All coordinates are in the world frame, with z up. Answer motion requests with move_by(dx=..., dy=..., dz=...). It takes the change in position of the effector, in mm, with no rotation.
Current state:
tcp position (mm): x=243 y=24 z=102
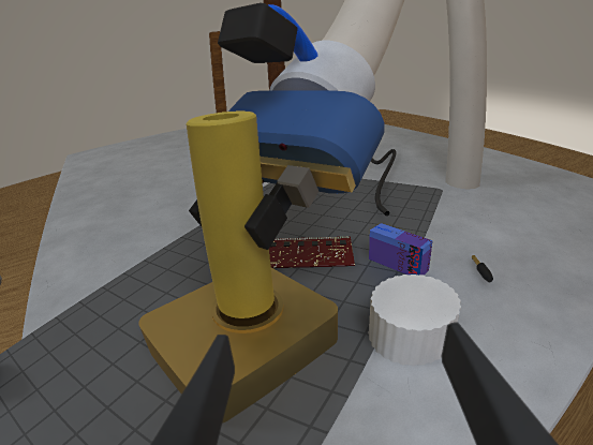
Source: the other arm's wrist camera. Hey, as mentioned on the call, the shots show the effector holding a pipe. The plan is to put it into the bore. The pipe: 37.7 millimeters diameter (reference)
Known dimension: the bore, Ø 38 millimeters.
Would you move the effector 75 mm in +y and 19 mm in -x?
move_by(dx=-19, dy=75, dz=0)

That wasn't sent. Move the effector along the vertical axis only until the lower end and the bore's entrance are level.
move_by(dx=0, dy=0, dz=-5)
